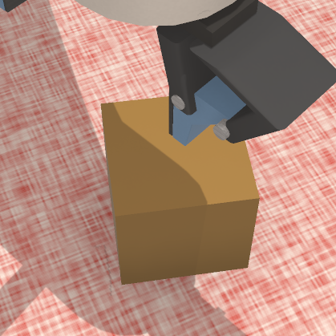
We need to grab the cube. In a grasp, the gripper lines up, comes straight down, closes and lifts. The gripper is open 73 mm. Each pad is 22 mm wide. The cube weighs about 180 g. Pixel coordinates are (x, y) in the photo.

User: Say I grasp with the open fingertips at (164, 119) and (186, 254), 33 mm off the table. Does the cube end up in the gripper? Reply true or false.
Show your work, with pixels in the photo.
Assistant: Way in: clear.
The fingers overlap it by 25 mm from their tips.
Width at the pads: 58 mm
Once gripped, the pads press on it head-on.
Weight: about 180 g
Center of mass: (176, 188), 1 mm horizontally from the middle of where it's gripped
The pads can hold that.
Answer: true
